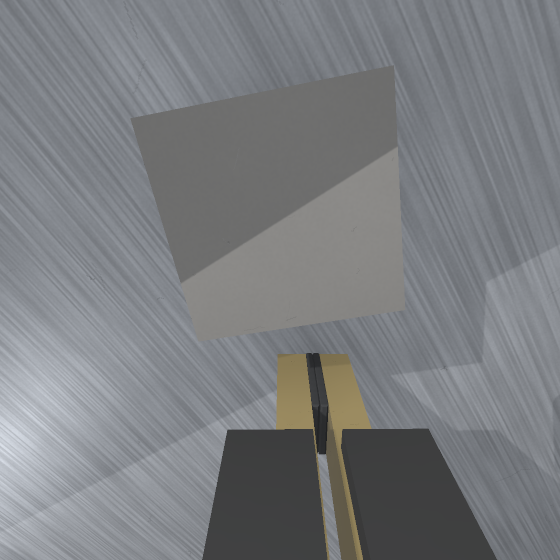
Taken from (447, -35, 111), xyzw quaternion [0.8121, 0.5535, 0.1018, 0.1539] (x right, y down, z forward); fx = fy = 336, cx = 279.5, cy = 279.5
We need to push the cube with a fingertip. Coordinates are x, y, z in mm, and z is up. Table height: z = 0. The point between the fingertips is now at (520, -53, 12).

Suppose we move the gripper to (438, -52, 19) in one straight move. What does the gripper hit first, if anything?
The cube

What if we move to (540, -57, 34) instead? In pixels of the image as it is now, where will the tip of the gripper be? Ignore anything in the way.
(325, 472)
